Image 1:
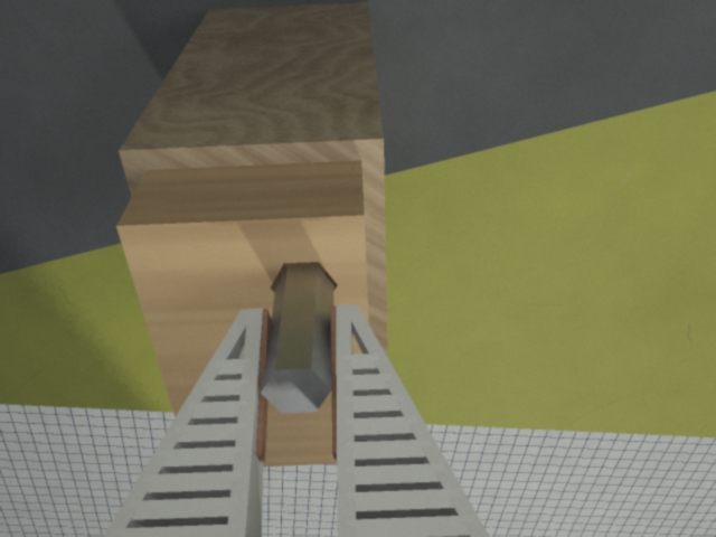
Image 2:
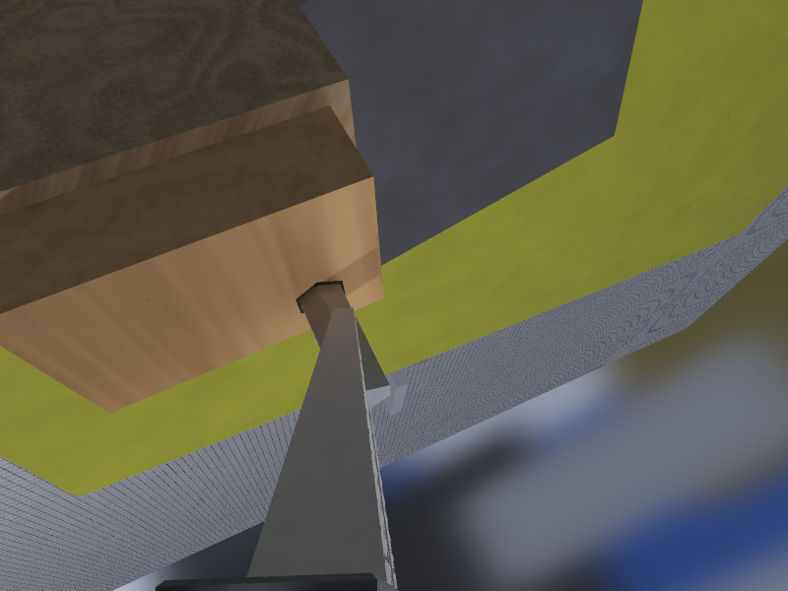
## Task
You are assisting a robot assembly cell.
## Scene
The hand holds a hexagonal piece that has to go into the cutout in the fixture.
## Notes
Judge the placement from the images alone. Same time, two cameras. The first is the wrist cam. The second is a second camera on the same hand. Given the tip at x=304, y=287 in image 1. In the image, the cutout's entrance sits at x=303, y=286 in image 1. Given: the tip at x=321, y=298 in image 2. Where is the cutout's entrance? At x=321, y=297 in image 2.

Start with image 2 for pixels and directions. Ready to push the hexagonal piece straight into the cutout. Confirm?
Yes. It's lined up and straight, so slide it straight in.
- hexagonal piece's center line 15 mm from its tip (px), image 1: x=300, y=335
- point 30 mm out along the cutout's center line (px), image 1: x=294, y=393
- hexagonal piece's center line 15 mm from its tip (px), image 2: x=344, y=347
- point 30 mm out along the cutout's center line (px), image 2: x=370, y=401
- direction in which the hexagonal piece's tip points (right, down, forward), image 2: [-0.43, -0.77, 0.47]
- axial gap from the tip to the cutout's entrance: 0.2 mm
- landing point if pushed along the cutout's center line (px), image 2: x=321, y=297
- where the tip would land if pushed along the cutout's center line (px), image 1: x=304, y=286
